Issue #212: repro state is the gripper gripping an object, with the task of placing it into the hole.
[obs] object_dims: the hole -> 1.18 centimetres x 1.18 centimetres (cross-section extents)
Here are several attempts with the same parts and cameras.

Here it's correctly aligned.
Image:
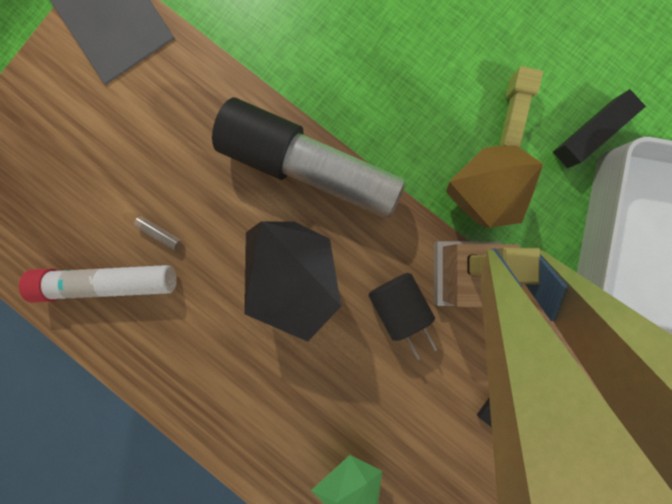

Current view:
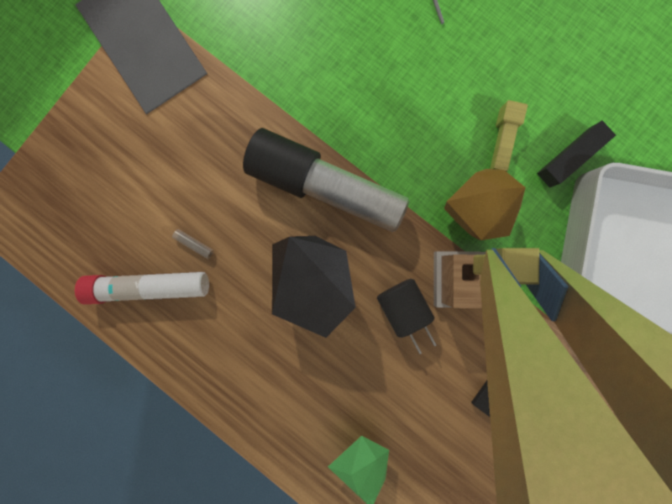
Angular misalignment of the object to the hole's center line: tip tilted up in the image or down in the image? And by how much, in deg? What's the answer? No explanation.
up, 0.7 degrees
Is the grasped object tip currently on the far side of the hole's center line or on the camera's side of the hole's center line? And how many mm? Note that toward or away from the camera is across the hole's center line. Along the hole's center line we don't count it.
camera's side, 6.5 mm
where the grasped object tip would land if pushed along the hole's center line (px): (461, 264)
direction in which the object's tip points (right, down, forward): [0.07, 0.02, 1.00]

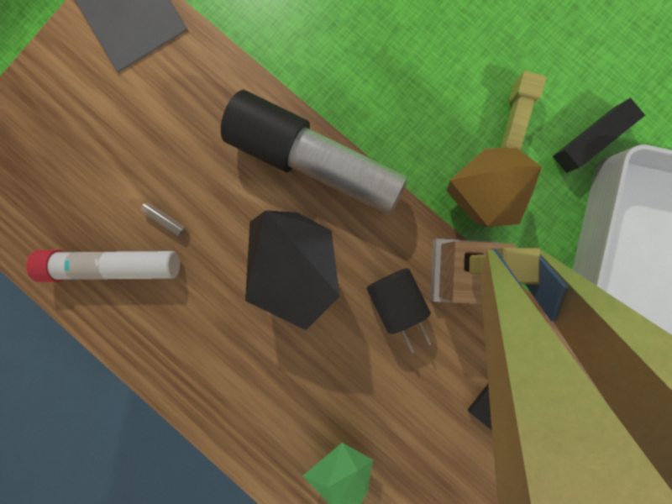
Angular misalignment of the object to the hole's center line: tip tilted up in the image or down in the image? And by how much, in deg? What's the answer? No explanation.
0.0 degrees
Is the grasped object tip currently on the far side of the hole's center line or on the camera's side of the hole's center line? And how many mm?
far side, 0.1 mm
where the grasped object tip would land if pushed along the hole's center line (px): (474, 265)
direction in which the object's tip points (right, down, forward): [0.03, 0.02, 1.00]

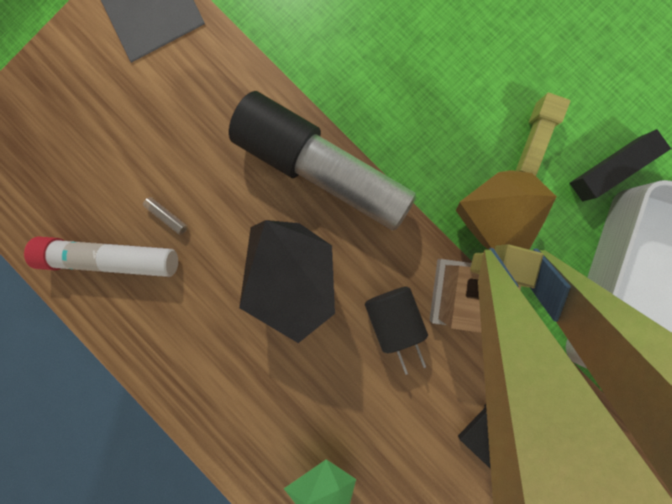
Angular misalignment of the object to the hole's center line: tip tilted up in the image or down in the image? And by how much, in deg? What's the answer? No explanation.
up, 0.1 degrees
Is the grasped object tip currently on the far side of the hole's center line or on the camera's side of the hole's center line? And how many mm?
0.0 mm
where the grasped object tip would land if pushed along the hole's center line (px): (480, 264)
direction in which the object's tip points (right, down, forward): [0.05, 0.01, 1.00]

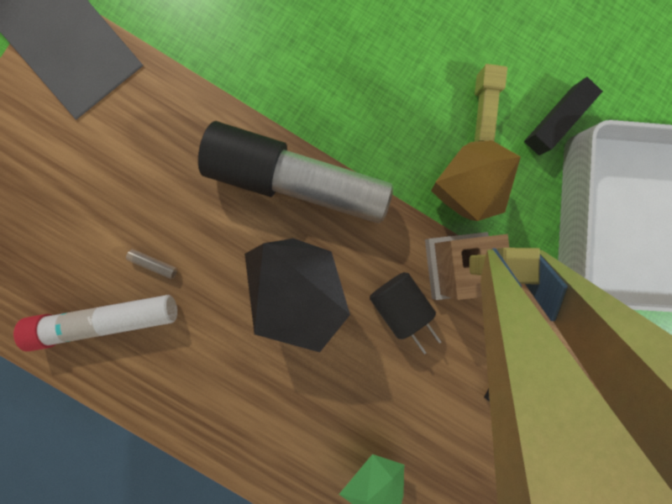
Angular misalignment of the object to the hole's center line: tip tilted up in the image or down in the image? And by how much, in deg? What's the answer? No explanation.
down, 0.4 degrees
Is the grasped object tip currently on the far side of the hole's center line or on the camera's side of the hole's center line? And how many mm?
camera's side, 1.3 mm
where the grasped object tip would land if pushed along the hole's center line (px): (469, 264)
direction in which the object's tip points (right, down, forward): [0.03, 0.02, 1.00]

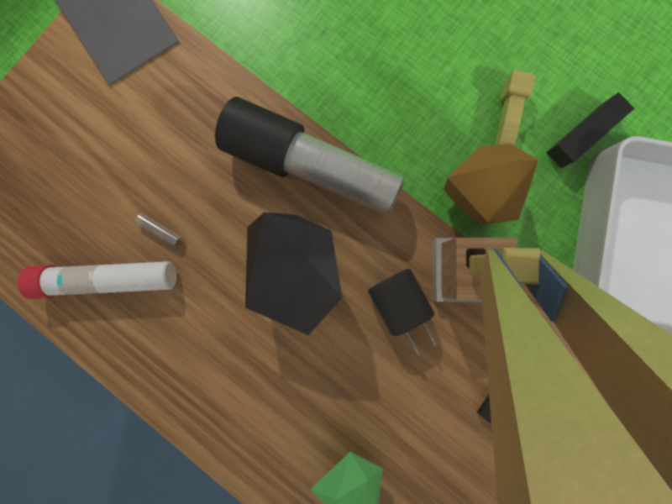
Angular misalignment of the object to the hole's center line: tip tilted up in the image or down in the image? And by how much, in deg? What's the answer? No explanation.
up, 2.3 degrees
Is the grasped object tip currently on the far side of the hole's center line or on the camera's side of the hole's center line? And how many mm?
camera's side, 1.0 mm
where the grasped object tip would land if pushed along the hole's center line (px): (475, 265)
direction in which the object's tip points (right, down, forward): [0.03, 0.02, 1.00]

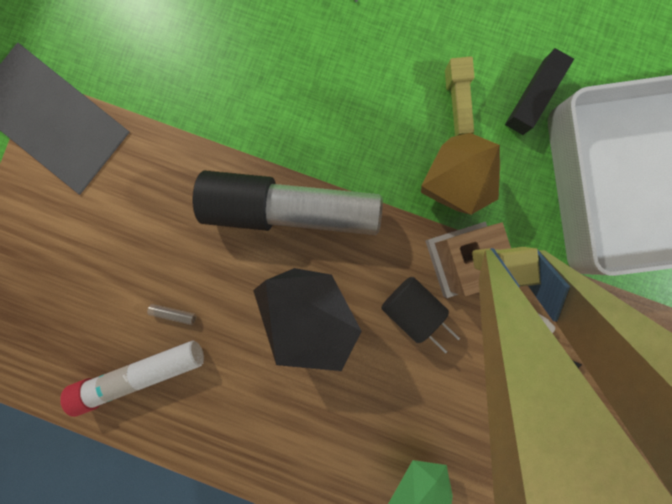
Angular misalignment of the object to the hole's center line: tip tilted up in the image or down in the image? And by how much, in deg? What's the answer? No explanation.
up, 5.1 degrees
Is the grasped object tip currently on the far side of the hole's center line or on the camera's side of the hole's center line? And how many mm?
far side, 1.2 mm
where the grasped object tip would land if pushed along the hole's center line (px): (473, 259)
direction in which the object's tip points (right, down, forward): [0.07, -0.07, 1.00]

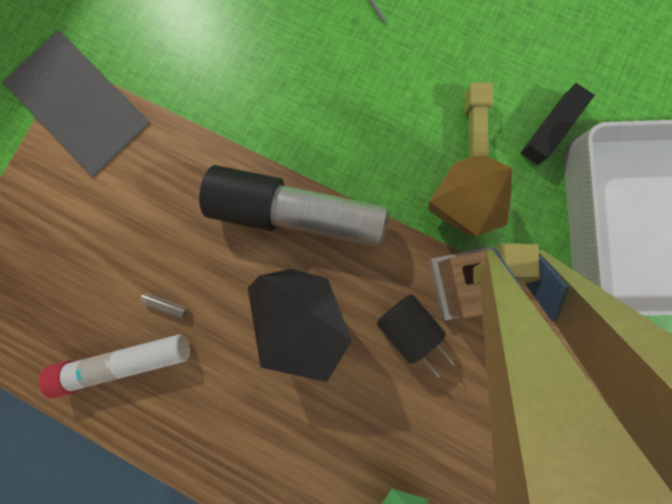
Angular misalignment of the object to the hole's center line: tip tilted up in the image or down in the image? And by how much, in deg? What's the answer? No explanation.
down, 4.9 degrees
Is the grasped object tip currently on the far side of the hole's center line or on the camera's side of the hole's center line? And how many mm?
far side, 2.0 mm
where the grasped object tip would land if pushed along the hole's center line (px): (477, 277)
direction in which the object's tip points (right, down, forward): [0.07, 0.18, 0.98]
